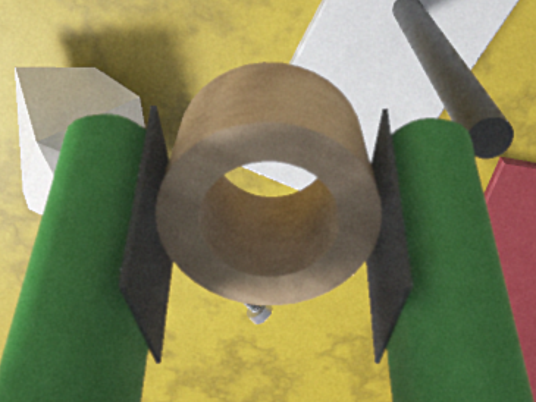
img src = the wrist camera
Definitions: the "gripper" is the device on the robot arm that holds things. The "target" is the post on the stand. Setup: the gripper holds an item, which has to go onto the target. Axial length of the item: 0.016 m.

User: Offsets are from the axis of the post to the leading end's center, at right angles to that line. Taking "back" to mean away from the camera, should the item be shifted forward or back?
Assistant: back

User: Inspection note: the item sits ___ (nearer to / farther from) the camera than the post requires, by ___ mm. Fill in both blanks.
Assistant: Nearer to, 10 mm

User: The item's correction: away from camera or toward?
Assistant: Away from the camera.

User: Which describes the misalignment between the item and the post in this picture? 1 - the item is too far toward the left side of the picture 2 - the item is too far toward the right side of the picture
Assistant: 1

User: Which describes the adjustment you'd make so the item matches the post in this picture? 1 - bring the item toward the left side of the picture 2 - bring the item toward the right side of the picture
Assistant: 2

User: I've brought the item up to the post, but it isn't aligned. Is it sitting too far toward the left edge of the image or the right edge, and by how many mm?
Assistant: The left edge, 28 mm
